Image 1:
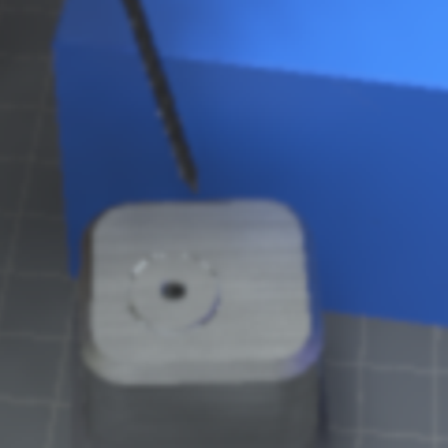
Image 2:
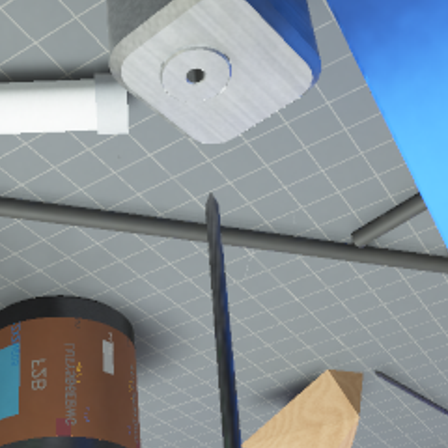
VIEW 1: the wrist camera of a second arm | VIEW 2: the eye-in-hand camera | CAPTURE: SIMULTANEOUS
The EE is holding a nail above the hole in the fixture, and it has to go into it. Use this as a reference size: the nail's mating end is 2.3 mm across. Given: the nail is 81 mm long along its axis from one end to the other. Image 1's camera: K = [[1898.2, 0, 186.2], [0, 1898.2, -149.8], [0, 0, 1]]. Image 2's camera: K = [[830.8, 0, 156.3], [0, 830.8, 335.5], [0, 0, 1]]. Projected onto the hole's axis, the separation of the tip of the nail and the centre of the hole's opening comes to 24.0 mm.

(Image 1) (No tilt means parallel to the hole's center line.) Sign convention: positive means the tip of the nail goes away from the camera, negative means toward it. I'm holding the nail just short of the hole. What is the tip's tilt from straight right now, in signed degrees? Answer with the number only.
-7.0

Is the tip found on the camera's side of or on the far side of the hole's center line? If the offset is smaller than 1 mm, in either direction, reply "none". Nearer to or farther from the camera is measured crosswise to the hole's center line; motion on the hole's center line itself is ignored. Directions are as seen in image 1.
camera's side

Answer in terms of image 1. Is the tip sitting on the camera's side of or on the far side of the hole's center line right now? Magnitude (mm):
camera's side, 1.8 mm

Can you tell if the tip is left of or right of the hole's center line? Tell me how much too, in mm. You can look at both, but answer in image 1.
right, 3.1 mm

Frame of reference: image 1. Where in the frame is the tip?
(196, 193)

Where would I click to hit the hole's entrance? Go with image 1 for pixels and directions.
(173, 290)

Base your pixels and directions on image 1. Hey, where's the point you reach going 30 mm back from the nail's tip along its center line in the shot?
(138, 21)

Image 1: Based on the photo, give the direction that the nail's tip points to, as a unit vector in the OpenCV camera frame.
[0.24, 0.80, 0.56]

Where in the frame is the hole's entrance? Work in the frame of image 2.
(195, 76)

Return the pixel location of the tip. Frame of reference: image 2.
(210, 193)

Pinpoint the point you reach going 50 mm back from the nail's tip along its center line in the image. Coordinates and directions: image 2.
(230, 426)

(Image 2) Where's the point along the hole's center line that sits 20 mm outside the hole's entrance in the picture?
(206, 161)

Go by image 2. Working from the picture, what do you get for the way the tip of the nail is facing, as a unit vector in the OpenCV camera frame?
[-0.01, -0.71, 0.70]

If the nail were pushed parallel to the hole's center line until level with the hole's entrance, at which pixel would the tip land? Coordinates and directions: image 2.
(198, 91)

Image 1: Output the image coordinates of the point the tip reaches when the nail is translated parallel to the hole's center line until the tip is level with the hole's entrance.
(196, 300)
